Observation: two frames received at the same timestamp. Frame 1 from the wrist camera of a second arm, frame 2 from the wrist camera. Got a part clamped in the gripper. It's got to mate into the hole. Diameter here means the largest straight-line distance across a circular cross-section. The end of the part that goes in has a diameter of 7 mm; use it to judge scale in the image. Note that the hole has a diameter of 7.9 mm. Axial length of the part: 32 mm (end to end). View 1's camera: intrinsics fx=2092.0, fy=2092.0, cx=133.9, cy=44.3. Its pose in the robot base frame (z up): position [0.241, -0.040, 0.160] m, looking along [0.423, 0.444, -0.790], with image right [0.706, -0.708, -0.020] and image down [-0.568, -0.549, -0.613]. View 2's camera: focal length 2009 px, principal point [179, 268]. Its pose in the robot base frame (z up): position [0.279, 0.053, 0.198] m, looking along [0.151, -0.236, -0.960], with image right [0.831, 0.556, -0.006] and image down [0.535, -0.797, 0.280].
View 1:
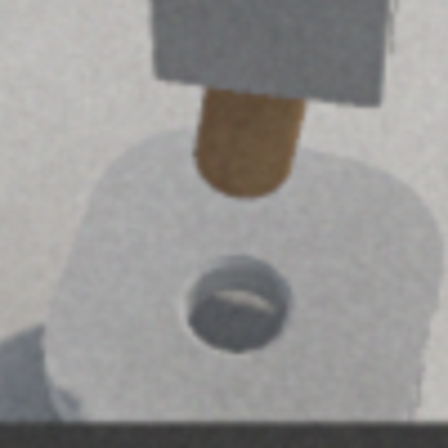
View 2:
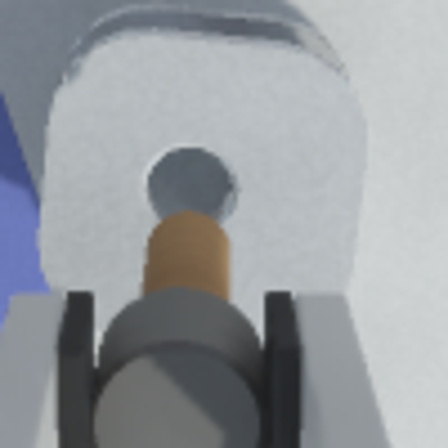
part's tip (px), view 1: [243, 156]
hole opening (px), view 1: [235, 304]
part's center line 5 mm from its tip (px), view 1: [251, 117]
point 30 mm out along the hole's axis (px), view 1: [244, 70]
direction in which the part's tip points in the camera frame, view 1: [-0.07, 0.58, 0.81]
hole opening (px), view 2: [189, 190]
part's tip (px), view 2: [188, 251]
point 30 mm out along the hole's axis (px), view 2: [188, 284]
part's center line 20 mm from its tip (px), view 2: [182, 350]
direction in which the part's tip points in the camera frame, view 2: [0.03, -0.37, 0.93]
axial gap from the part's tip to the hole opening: 20.1 mm
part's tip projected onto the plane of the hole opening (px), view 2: [189, 191]
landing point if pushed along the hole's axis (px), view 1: [237, 305]
